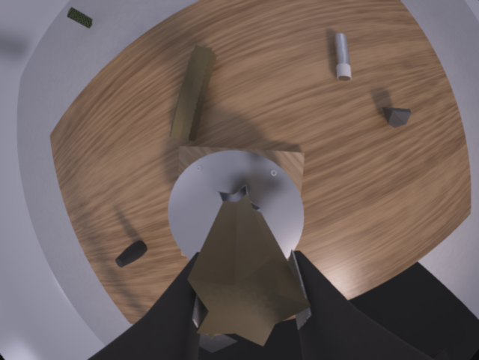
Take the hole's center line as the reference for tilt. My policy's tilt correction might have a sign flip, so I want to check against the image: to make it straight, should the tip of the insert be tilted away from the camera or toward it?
The tip should be tilted toward the camera.
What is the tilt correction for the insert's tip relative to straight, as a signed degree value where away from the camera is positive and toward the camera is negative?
-7°
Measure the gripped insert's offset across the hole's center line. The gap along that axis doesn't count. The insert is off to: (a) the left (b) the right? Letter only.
b
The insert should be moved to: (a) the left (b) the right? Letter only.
a
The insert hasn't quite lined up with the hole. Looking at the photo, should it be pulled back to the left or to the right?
It should be pulled back to the left.
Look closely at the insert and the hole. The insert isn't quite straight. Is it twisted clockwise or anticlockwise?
anticlockwise
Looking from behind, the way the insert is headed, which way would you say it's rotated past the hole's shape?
Counterclockwise.
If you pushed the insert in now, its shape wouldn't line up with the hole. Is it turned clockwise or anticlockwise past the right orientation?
It's turned anticlockwise past it.
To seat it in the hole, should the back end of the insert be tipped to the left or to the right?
left
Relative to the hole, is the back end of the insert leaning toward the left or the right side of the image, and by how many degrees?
Toward the right side, 4 degrees
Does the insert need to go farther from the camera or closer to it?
Farther from the camera, by 2.0 mm.
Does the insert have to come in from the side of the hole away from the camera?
No
